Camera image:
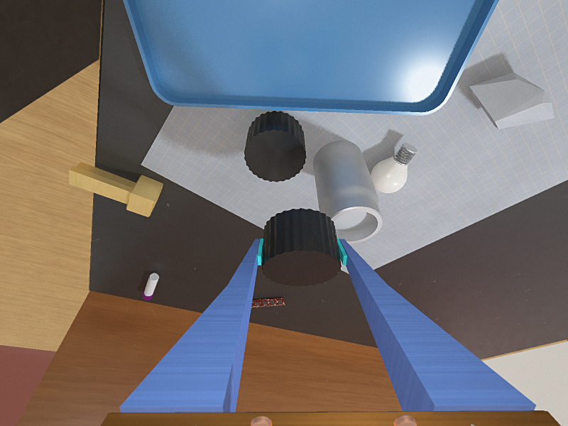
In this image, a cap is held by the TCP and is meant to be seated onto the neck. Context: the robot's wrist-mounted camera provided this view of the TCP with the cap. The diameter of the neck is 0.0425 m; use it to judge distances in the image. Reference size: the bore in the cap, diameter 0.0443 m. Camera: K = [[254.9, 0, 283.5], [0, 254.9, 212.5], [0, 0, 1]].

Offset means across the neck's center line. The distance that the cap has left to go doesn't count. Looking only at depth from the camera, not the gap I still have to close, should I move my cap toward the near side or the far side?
Toward the far side.
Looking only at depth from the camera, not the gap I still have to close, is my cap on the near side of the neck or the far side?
It's on the near side.
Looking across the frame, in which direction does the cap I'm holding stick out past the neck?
To the left.
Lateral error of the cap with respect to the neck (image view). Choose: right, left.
Left
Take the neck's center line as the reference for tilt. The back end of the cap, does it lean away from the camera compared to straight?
Yes
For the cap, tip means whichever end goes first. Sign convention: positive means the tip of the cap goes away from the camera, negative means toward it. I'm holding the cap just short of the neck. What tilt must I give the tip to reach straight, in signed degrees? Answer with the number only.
4
